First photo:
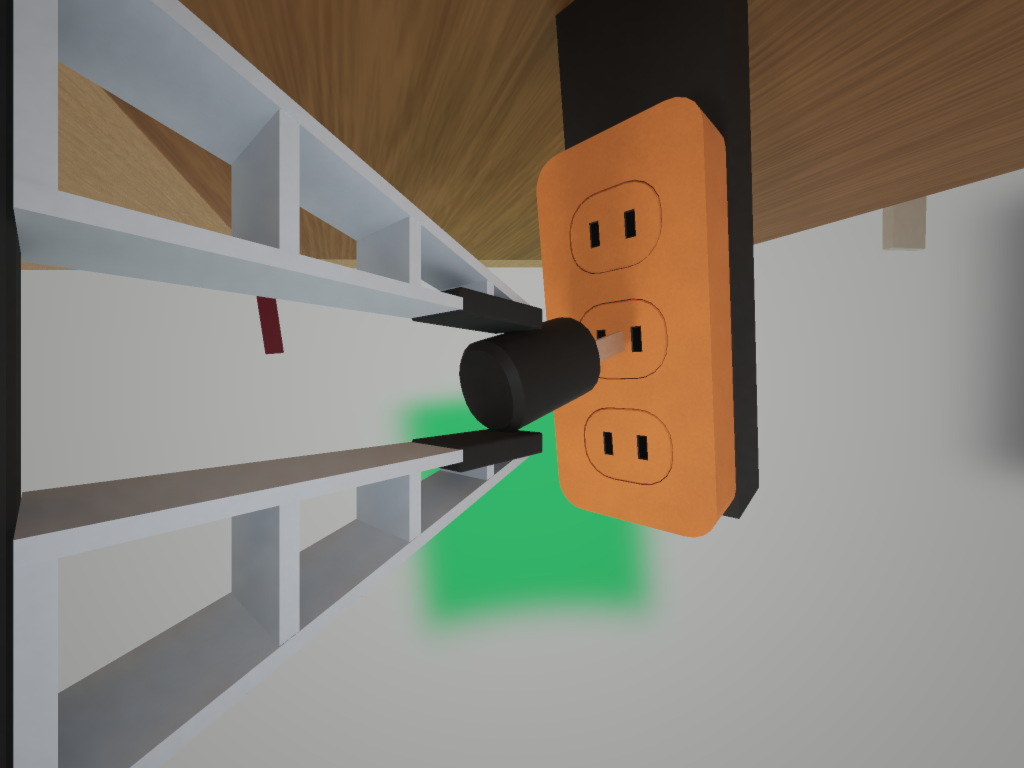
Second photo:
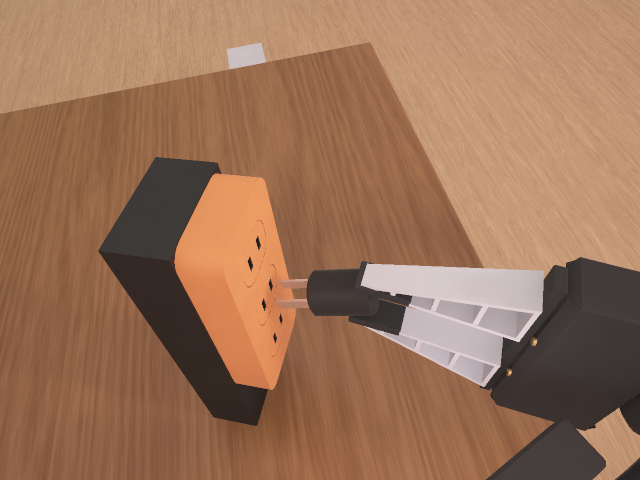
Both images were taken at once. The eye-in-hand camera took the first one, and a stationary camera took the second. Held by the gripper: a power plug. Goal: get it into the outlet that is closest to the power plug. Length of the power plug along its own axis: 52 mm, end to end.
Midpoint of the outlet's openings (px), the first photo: (618, 340)
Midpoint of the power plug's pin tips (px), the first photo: (605, 341)
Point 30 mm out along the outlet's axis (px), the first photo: (567, 346)
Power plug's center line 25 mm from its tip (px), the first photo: (556, 361)
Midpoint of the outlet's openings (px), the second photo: (267, 294)
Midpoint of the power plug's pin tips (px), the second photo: (279, 294)
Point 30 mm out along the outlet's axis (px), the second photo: (321, 302)
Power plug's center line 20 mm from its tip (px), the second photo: (315, 293)
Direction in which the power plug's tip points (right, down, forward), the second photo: [-0.96, 0.05, 0.28]
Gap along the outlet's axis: 6.2 mm
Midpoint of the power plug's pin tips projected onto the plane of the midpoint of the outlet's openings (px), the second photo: (268, 292)
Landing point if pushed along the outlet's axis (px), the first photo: (614, 340)
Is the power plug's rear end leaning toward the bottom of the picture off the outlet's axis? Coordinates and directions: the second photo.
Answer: No
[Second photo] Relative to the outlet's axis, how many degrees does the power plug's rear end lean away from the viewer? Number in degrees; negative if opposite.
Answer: -6
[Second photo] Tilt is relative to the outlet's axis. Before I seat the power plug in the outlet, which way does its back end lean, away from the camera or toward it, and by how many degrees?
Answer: Toward the camera, by 6 degrees.
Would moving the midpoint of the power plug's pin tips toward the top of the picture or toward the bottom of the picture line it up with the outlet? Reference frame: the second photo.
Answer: Down
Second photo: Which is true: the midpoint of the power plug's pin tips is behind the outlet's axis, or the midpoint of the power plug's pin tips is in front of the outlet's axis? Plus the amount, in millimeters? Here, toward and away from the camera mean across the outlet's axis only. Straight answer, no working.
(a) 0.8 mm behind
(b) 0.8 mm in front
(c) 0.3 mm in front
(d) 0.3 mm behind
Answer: a
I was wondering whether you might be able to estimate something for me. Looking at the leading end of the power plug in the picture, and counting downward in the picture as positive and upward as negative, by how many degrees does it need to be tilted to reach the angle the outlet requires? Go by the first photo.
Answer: +9°
